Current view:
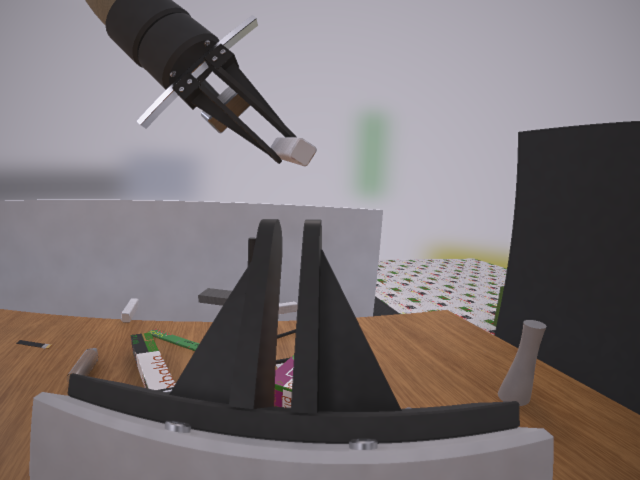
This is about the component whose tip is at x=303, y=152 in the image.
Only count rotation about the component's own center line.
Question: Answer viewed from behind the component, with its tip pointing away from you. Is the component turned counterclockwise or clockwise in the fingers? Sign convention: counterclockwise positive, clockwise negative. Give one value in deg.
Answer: -14

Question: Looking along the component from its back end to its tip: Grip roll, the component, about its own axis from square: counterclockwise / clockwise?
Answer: clockwise

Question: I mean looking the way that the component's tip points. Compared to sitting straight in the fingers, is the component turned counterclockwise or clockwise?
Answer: clockwise

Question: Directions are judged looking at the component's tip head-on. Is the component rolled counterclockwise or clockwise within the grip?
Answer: counterclockwise
